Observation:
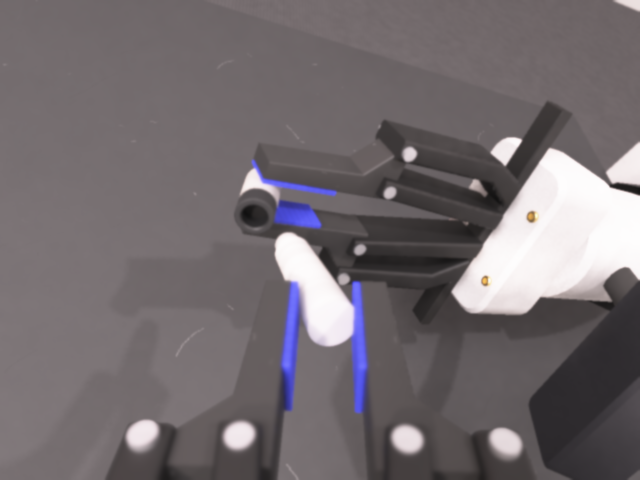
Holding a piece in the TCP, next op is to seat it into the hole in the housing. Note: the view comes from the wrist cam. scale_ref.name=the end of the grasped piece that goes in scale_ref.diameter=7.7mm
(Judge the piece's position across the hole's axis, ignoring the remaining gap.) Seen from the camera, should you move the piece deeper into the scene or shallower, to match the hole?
Shallower
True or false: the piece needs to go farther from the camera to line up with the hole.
False
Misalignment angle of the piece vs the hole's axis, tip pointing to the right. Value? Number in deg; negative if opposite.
-16
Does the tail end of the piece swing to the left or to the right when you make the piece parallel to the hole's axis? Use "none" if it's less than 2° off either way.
Left
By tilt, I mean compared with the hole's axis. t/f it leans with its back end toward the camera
true
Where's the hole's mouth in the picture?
(254, 217)
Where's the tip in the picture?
(287, 243)
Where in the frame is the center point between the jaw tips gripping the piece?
(325, 302)
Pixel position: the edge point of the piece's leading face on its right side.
(299, 245)
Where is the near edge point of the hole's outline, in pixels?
(256, 205)
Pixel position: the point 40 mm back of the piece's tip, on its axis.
(326, 311)
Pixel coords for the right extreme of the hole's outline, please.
(267, 219)
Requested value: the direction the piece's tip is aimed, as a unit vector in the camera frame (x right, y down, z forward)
[-0.28, -0.39, 0.88]
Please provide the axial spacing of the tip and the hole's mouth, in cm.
0.1 cm
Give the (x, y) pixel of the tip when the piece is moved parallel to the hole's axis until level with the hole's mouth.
(287, 241)
